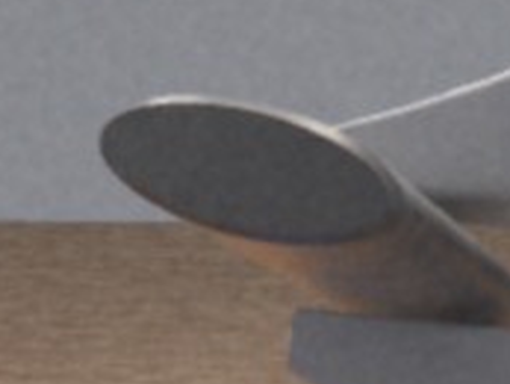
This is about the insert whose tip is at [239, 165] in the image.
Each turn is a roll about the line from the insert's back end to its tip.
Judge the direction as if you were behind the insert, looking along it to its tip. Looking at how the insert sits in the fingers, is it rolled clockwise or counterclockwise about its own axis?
Counterclockwise
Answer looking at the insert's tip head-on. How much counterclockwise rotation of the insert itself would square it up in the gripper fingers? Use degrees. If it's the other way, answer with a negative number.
10
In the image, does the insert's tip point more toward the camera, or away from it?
Toward
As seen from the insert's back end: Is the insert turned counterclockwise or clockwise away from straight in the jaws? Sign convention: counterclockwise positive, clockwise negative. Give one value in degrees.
10
